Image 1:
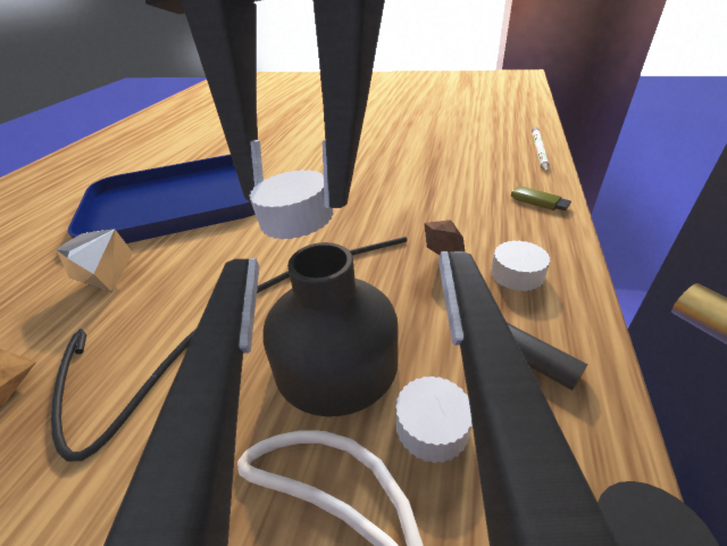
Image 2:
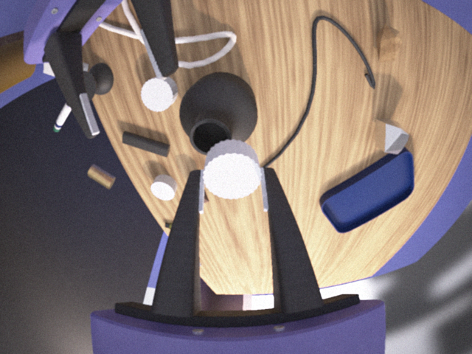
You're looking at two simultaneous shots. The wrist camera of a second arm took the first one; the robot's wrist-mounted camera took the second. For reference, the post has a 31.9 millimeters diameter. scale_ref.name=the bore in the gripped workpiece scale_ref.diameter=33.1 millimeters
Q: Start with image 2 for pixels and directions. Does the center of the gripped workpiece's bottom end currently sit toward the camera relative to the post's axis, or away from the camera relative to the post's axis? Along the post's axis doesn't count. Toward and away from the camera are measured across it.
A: away
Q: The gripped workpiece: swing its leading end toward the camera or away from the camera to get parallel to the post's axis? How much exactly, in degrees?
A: toward, 2.1°
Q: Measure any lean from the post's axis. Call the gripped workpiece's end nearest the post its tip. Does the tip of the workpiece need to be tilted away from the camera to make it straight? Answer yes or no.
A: no
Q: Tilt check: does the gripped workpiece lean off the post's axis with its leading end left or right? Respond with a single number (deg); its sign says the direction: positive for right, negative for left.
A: -4.3
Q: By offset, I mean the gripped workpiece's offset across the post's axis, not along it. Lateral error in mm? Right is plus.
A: 19 mm
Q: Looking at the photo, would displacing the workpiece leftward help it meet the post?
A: Yes
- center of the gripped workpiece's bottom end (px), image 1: (297, 218)
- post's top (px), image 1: (320, 260)
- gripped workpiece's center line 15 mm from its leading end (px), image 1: (289, 190)
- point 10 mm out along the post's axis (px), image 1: (317, 243)
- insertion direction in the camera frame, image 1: [0.07, 0.77, 0.63]
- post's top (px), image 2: (209, 138)
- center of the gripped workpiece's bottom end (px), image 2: (231, 162)
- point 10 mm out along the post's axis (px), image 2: (207, 145)
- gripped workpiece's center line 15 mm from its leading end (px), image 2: (232, 176)
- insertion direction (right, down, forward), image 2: [0.04, -0.65, 0.76]
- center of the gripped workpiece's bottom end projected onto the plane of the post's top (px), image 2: (233, 151)
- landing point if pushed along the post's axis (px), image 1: (301, 241)
